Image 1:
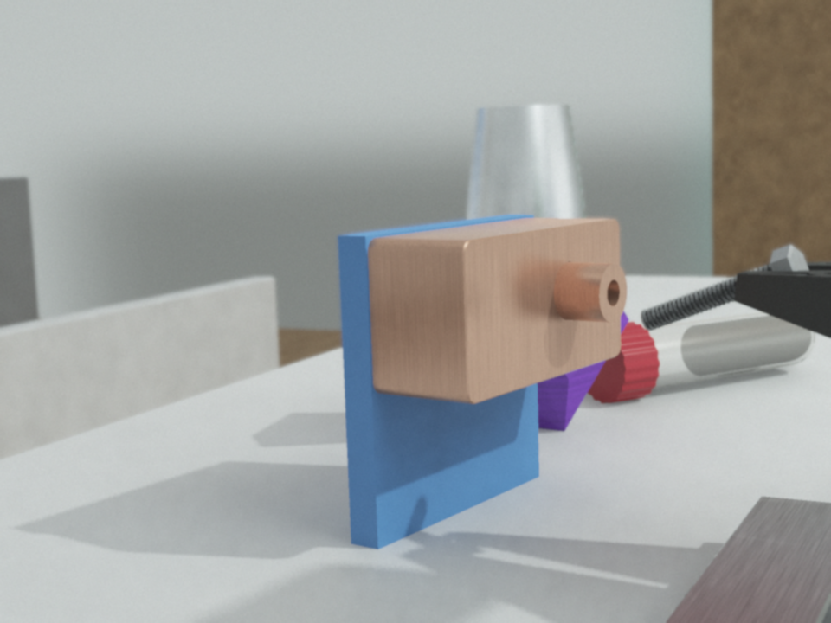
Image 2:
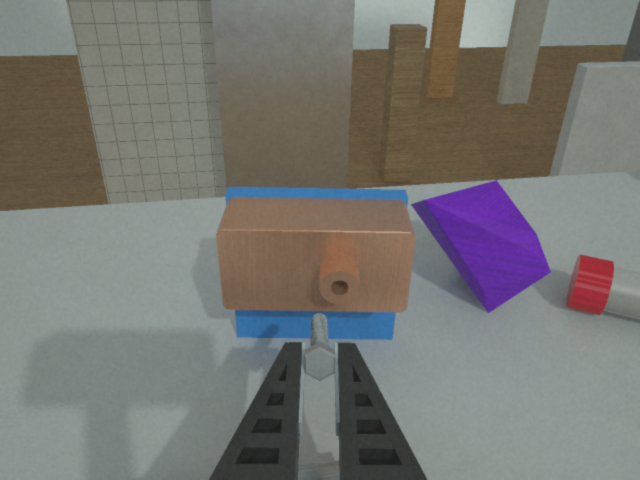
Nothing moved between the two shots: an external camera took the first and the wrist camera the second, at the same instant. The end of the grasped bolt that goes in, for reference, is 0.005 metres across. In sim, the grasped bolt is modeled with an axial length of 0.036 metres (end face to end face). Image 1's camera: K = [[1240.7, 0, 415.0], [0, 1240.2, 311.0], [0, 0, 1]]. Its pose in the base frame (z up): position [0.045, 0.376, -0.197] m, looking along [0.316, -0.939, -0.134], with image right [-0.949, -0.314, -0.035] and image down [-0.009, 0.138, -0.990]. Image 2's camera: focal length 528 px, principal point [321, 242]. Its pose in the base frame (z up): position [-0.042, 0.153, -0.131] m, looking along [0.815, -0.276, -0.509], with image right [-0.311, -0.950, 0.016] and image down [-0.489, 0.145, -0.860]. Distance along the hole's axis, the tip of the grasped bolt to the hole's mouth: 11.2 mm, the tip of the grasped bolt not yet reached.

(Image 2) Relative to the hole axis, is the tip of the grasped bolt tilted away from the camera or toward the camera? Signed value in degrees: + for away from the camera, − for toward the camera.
21
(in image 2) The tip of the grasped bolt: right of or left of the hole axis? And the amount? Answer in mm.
left, 6.8 mm
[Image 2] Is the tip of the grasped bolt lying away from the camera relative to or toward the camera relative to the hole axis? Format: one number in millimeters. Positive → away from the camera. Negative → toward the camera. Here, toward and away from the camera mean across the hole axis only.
4.4
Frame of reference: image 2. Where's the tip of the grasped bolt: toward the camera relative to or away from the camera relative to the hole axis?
away
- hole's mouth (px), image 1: [613, 293]
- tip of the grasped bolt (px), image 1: [646, 320]
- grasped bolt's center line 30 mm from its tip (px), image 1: [774, 274]
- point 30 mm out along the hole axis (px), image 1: [742, 299]
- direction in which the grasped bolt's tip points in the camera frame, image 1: [-0.74, 0.31, 0.60]
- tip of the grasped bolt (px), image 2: [319, 320]
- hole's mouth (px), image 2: [339, 287]
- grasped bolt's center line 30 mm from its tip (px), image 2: [319, 356]
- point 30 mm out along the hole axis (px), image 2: [342, 350]
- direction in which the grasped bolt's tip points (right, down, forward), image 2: [-0.01, -0.16, 0.99]
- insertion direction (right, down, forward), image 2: [0.00, -0.51, 0.86]
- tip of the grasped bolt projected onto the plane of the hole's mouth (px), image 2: [319, 298]
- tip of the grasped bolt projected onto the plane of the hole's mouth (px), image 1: [599, 317]
